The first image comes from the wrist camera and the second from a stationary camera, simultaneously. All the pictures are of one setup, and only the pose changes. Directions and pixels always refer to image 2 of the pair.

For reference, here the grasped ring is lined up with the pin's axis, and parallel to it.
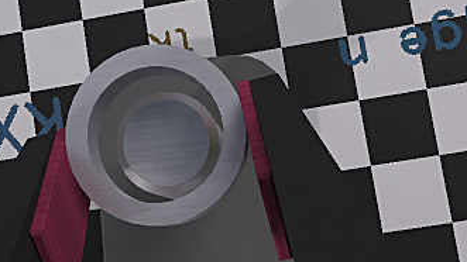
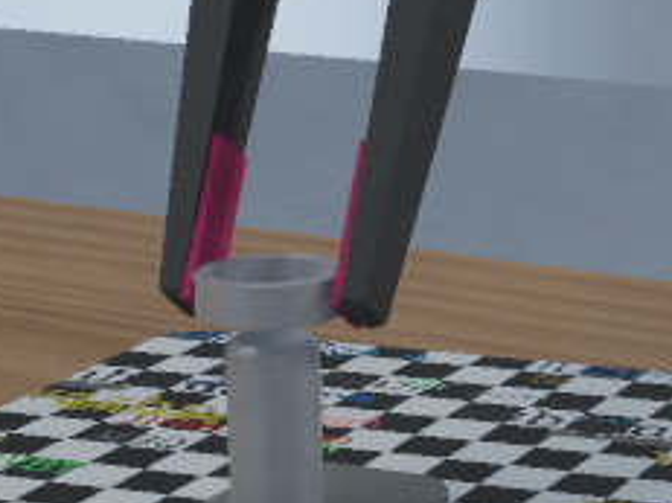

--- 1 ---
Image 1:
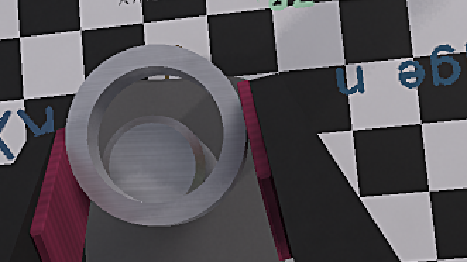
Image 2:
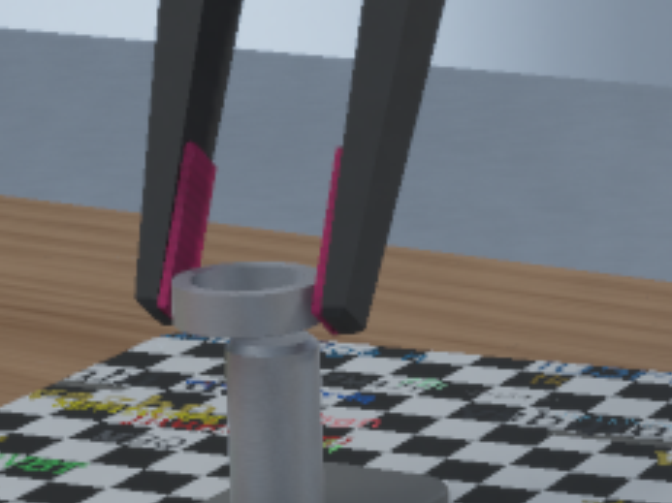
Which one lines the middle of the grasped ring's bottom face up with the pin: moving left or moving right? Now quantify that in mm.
4.7 mm right
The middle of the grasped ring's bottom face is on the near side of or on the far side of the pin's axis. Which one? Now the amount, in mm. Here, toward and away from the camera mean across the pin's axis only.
2.3 mm to the near side
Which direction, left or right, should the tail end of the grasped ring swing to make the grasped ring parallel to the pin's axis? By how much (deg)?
0.0°

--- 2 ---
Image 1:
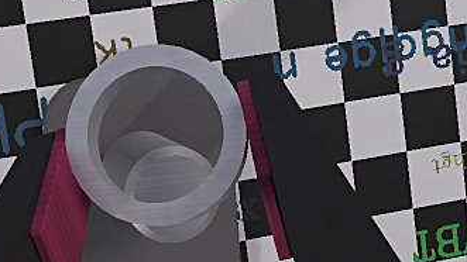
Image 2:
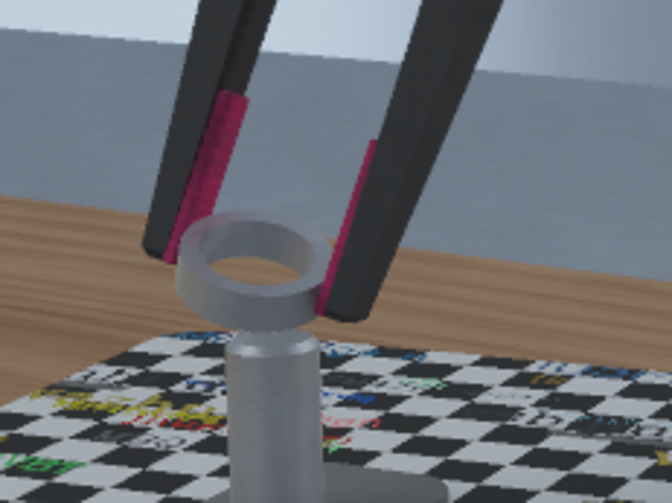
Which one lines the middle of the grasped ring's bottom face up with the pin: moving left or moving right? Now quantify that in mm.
3.7 mm right
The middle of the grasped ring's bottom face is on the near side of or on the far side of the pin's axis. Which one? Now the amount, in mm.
13.2 mm to the near side
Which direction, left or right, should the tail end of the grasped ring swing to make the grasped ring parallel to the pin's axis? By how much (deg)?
8.0° left

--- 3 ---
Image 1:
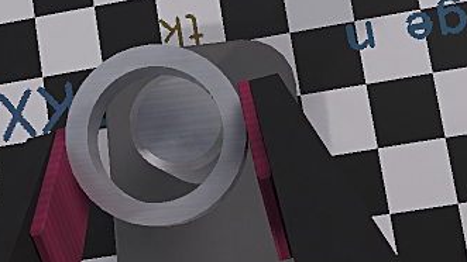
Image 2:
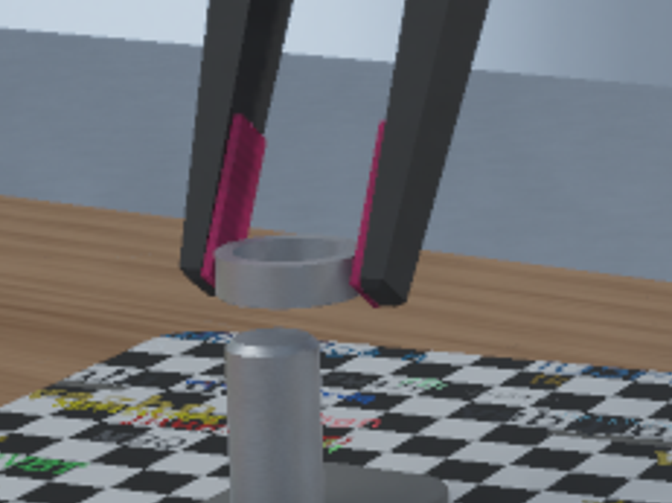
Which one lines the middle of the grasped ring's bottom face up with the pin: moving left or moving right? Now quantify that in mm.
4.3 mm left
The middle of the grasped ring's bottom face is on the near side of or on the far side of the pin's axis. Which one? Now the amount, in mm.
2.5 mm to the far side
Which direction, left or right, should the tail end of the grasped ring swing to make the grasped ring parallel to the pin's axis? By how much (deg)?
0.0°

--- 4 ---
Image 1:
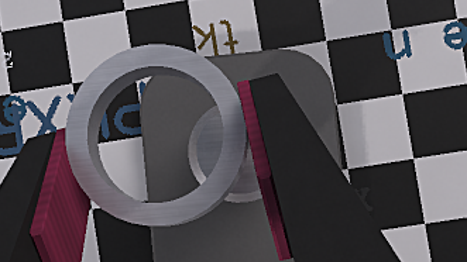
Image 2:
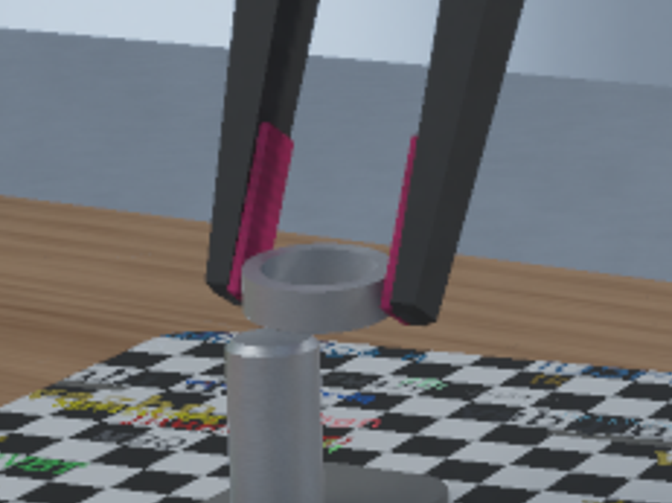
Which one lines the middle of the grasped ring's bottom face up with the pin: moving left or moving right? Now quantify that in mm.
10.1 mm left
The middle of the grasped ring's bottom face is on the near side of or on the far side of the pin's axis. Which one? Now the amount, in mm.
10.3 mm to the near side
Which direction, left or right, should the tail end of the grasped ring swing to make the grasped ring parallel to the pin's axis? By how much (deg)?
0.4° left
